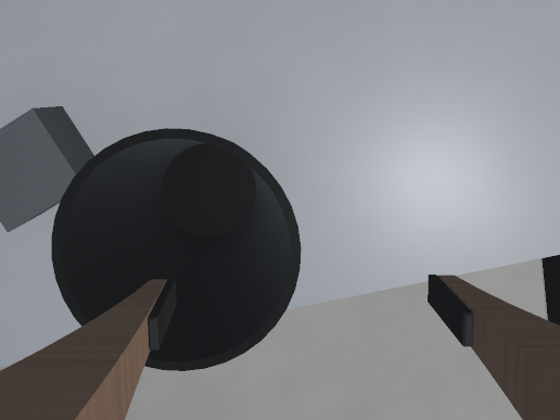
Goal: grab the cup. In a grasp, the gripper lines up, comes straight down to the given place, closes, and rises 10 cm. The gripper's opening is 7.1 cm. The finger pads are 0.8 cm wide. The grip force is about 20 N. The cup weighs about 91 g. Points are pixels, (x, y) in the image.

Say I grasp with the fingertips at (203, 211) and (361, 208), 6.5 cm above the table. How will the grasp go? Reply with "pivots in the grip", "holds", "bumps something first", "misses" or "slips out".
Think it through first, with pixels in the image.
Way in: clear.
The fingers overlap it by 4.9 cm from their tips.
Width at the pads: 0.7 cm
Once gripped, the pads press on it about 5° from head-on.
Weight: about 91 g
Center of mass: (197, 211), 3.9 cm horizontally from the middle of where it's gripped
The pads can hold that.
Answer: holds
